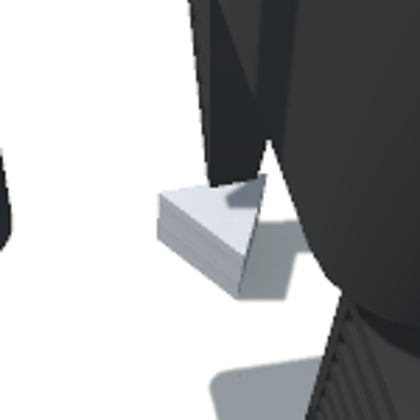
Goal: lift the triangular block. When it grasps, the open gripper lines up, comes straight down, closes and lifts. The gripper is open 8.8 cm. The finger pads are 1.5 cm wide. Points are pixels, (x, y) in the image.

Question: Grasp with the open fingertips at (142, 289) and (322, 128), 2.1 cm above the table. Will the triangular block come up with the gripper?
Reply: Yes
